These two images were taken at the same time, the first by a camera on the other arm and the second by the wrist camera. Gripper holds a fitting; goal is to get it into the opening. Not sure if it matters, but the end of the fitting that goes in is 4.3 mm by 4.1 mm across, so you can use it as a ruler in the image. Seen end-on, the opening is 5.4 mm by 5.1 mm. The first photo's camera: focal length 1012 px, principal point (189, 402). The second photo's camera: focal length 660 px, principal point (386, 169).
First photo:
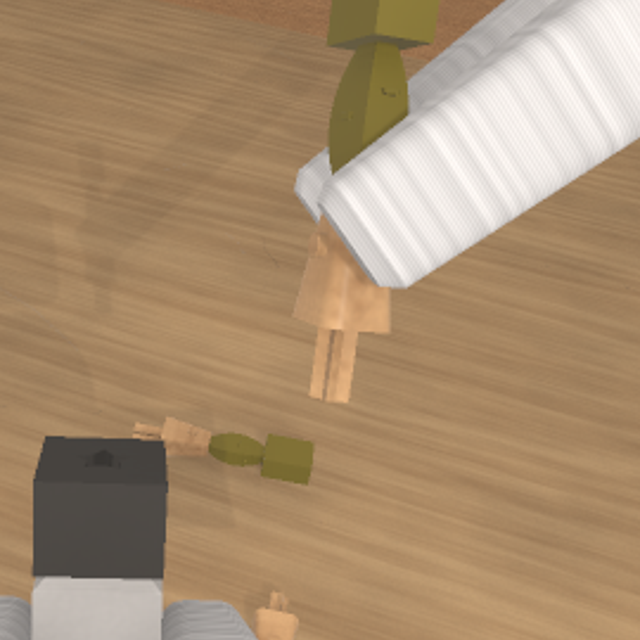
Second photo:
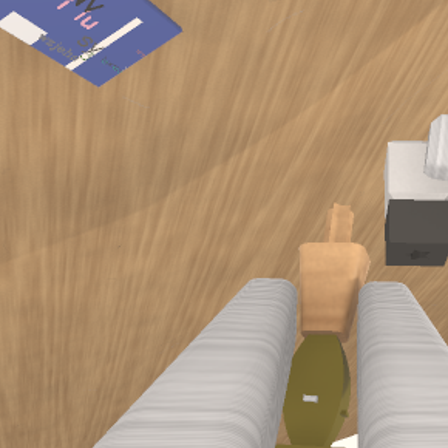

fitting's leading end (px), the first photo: (329, 398)
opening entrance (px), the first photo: (103, 459)
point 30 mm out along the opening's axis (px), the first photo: (111, 129)
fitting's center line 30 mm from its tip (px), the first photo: (368, 115)
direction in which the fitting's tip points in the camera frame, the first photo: [-0.10, 0.97, 0.20]
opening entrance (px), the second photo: (417, 255)
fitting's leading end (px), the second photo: (341, 209)
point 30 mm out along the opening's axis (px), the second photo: (424, 414)
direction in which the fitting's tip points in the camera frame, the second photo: [0.08, -0.83, 0.55]
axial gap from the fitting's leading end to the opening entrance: 2.1 mm
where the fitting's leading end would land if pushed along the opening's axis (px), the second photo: (341, 197)
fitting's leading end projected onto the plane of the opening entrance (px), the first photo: (328, 416)

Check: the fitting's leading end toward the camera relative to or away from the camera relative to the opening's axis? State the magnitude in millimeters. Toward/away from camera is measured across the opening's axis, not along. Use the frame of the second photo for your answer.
toward, 25.2 mm

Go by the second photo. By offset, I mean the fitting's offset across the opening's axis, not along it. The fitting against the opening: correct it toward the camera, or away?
away

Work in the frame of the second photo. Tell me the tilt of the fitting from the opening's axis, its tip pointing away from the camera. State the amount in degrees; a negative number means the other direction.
4

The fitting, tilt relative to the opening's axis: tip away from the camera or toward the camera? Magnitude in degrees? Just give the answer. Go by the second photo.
away, 4°

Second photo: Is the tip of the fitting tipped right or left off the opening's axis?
right

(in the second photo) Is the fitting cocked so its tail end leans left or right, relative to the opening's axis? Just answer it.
left

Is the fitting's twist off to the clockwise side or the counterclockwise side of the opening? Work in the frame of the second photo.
counterclockwise

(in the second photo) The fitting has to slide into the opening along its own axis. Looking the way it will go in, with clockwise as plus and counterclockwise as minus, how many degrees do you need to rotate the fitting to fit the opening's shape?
+14°
